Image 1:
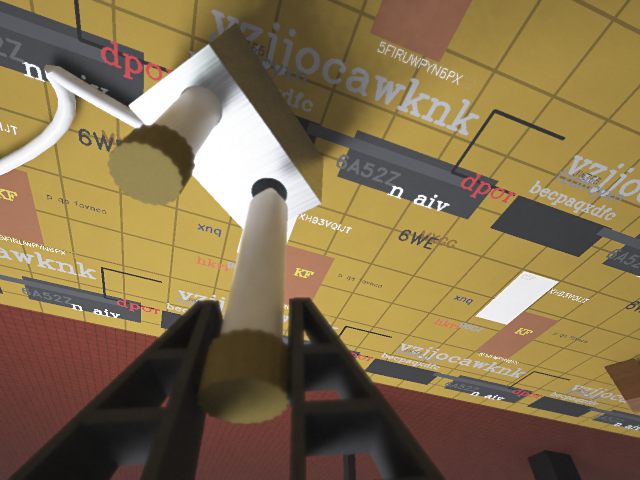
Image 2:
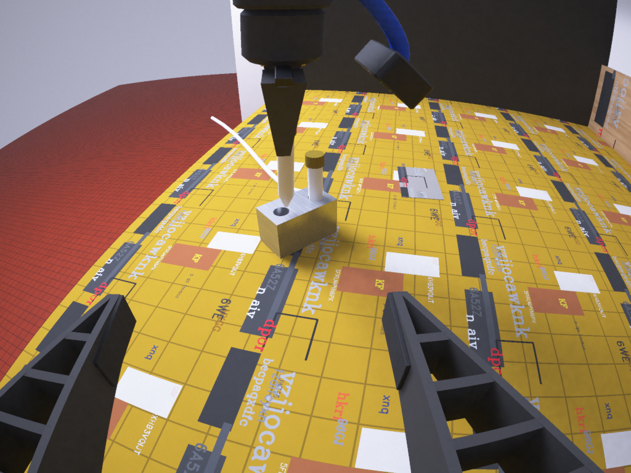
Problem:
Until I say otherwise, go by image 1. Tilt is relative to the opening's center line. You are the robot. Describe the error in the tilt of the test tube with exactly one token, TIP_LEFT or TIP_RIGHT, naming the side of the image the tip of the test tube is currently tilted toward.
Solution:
TIP_LEFT
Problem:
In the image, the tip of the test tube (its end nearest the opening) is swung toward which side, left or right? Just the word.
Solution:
left
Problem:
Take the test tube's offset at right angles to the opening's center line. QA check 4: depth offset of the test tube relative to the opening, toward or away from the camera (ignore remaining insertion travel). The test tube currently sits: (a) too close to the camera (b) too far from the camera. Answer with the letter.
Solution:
a
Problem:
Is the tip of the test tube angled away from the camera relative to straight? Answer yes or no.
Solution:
yes
